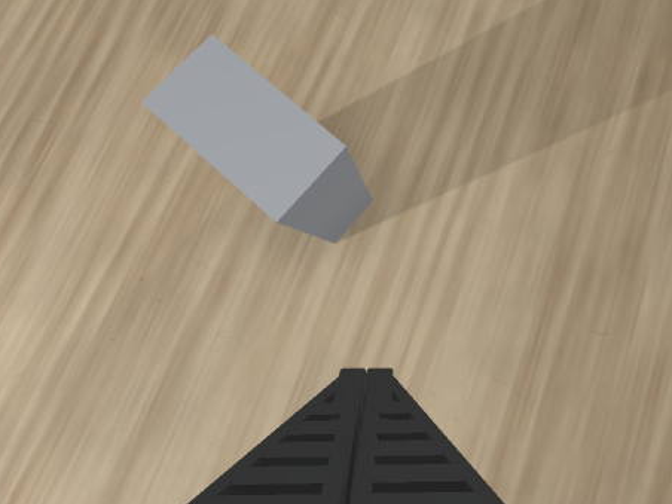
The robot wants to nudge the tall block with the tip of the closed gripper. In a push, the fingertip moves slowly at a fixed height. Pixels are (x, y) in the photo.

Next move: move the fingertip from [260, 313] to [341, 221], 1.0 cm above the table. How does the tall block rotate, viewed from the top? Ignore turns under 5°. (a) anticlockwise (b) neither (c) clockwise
a
